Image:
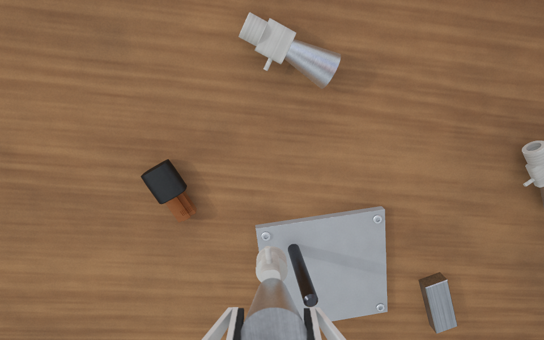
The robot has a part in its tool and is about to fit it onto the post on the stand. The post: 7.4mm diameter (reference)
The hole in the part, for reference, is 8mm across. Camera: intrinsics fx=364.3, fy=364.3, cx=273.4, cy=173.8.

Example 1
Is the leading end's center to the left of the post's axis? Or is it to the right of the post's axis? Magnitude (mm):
Left, 12.5 mm
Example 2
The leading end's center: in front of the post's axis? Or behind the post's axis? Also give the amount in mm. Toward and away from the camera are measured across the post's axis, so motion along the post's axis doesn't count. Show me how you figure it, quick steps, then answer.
Leading end at (271, 259), post at (311, 302)
Gap along the axis ≈ 6.4 mm
Pushed straight on, it lands at (270, 252)
Its miss has a component of 58.8 px toward the viewer
Scale that way ≈ 1.85 px/mm
Offset = 58.8 / 1.85 = 31.8 mm
Answer: In front, 31.8 mm
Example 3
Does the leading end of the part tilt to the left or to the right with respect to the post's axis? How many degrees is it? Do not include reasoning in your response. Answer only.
Right, 4°
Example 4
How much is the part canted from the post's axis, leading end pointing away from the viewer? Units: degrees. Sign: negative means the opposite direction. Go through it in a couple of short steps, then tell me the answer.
If it were straight, the part would be seen about 30° from end-on
It's seen about 26° from end-on
Its tail end leans 30 - 26 = 4° toward the viewer, so its leading end points away from the viewer
Answer: 4
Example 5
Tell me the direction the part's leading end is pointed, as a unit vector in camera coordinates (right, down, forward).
[-0.02, -0.23, 0.97]
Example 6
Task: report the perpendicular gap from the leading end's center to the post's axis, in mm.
34.2 mm
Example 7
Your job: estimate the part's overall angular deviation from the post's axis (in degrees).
6°
